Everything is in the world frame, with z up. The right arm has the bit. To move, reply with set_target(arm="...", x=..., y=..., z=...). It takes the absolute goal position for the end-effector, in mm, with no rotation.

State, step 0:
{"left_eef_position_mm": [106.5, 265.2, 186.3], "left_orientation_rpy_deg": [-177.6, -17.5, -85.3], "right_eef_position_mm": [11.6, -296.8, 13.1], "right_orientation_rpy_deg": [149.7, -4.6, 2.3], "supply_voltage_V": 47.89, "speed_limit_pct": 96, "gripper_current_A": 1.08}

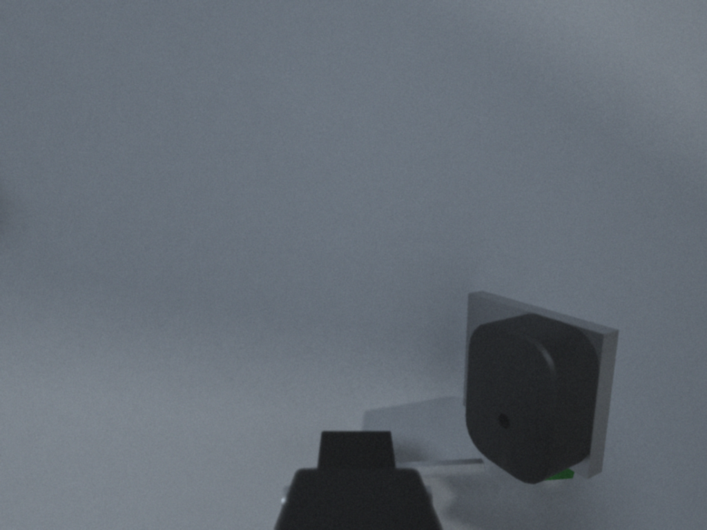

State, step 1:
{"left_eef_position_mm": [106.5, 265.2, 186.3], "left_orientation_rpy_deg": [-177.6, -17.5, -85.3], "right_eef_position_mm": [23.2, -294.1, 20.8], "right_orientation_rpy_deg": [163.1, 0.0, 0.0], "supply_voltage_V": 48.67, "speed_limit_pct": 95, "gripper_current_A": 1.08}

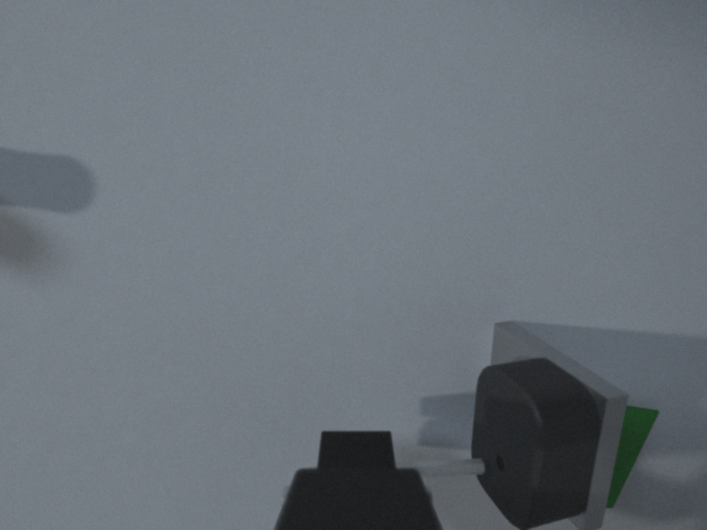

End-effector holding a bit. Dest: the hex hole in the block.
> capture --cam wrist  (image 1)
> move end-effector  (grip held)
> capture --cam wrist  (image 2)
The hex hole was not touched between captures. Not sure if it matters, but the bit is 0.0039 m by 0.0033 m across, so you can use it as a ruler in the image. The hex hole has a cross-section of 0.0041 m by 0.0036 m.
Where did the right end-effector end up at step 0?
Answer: [11.6, -296.8, 13.1]

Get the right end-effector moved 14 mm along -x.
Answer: set_target(arm="right", x=9.2, y=-294.1, z=20.8)
